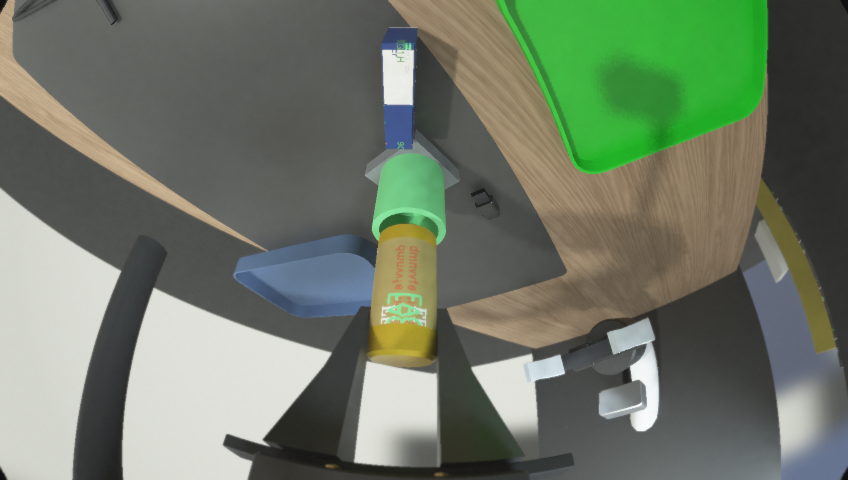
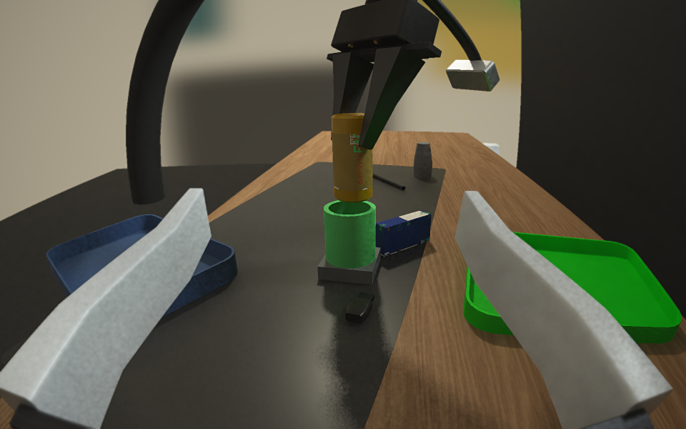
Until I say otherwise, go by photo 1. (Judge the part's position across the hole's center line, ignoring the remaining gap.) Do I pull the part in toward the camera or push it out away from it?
Push it out away from the camera, 4 mm.
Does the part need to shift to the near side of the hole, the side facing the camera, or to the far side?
far
